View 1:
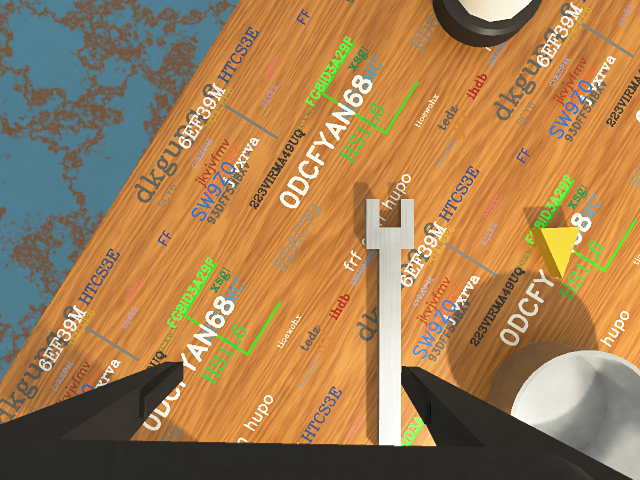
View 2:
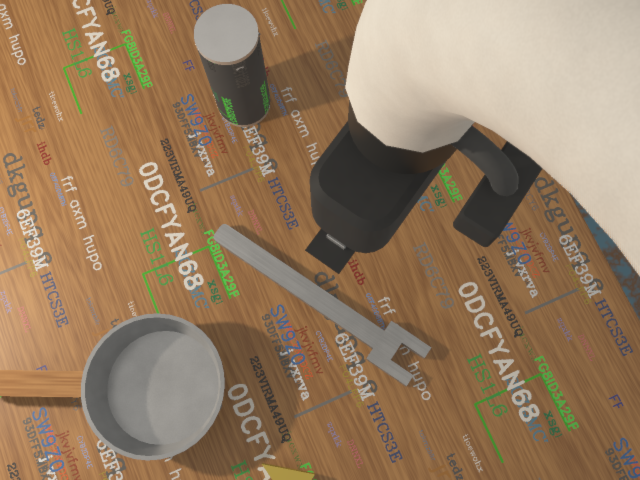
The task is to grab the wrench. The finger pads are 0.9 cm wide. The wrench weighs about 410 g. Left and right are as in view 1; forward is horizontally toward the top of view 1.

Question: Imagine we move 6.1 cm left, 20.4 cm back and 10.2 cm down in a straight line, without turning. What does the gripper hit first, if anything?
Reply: The can
